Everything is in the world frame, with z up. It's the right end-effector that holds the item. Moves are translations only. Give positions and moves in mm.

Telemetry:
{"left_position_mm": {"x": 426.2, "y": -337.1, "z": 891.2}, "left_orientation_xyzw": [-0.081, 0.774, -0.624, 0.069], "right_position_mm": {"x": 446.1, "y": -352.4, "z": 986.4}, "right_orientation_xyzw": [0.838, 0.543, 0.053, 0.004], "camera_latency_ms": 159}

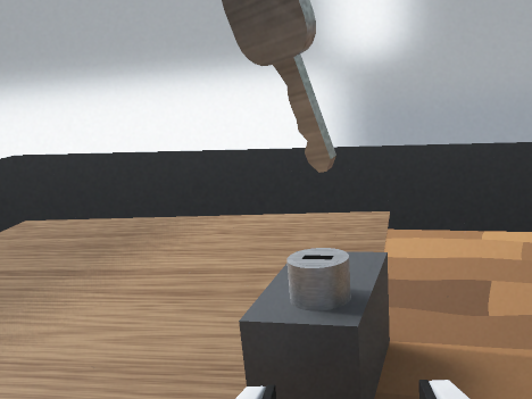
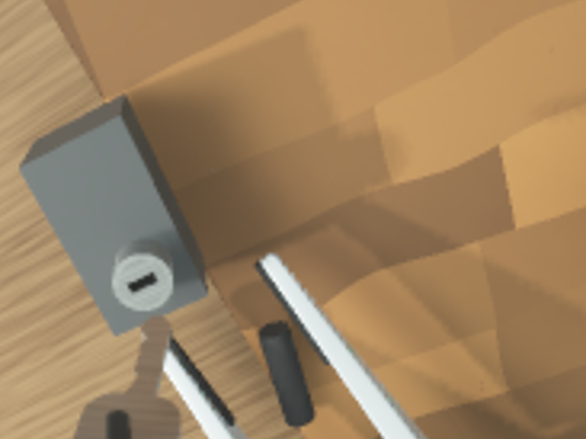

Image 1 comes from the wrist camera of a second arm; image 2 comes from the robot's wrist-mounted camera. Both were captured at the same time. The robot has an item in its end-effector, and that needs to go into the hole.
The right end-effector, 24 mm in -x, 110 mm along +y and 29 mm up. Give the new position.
{"x": 422.1, "y": -242.4, "z": 1015.4}
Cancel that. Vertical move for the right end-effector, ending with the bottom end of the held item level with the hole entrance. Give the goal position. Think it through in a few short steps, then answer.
Now at {"x": 446.1, "y": -352.4, "z": 986.4}
Move by {"x": 0.0, "y": 0.0, "z": -24.8}
x: 446.1 + 0.0 = 446.1
y: -352.4 + 0.0 = -352.4
z: 986.4 - 24.8 = 961.6
=> {"x": 446.1, "y": -352.4, "z": 961.6}
